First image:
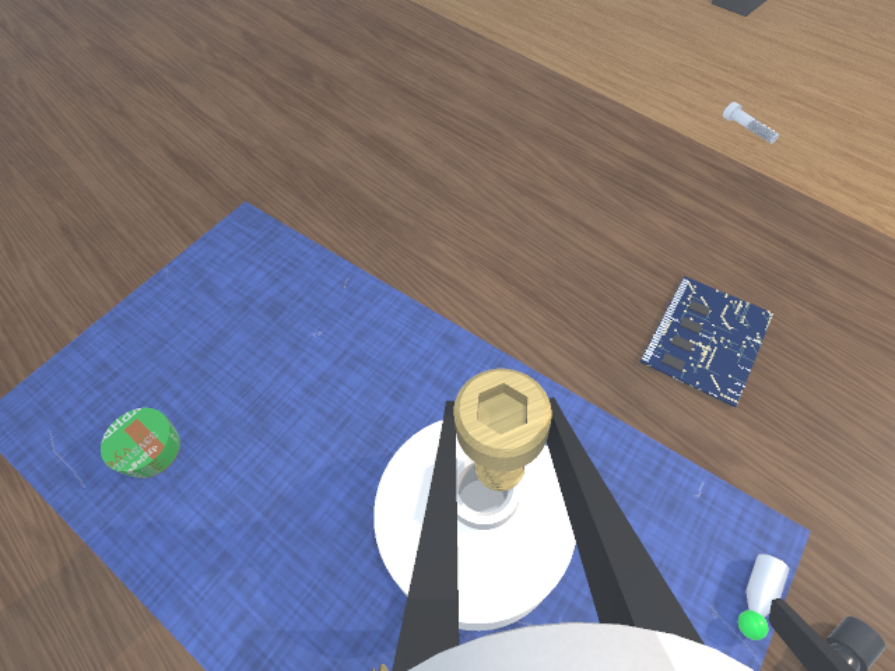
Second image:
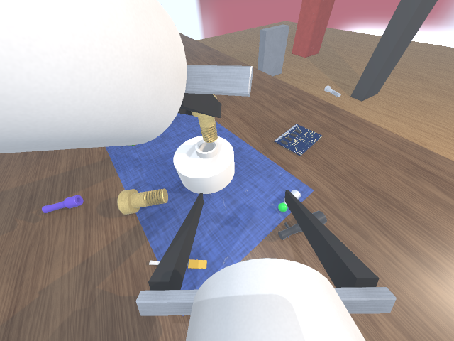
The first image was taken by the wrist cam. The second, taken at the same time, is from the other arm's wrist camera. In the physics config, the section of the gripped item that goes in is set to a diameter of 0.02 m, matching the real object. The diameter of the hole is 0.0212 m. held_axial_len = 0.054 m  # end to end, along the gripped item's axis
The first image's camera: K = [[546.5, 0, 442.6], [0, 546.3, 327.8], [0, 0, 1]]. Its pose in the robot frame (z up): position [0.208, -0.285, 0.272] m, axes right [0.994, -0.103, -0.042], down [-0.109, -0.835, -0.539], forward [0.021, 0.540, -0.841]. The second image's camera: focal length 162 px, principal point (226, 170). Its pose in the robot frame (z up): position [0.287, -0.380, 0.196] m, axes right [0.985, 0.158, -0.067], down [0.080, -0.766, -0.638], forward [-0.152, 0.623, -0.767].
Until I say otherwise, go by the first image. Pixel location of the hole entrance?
(483, 484)

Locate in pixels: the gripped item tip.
(499, 467)

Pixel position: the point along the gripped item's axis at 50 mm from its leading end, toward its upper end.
(502, 413)

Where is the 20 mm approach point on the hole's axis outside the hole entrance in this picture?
(484, 469)

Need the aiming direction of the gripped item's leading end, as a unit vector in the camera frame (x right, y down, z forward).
[0.07, 0.56, 0.83]

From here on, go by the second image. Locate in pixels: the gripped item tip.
(210, 138)

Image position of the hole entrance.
(206, 145)

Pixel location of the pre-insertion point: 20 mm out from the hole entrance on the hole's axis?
(203, 133)

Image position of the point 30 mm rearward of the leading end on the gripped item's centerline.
(206, 118)

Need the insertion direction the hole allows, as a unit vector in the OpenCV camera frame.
[0.07, 0.64, 0.77]

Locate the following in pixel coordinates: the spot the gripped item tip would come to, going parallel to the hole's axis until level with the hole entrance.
(211, 144)

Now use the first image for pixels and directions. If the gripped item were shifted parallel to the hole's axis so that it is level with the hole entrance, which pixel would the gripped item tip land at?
(498, 476)

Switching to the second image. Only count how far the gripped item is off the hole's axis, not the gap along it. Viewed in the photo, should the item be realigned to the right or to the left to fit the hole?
Left

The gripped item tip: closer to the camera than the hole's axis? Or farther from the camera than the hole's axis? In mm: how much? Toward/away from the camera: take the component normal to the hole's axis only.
Farther, 0.3 mm

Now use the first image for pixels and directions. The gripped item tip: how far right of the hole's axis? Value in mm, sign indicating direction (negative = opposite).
+5.8

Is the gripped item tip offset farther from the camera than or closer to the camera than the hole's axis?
Farther

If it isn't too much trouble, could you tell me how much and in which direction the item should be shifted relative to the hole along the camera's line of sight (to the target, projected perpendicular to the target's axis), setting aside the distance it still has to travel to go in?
4.5 mm toward the camera
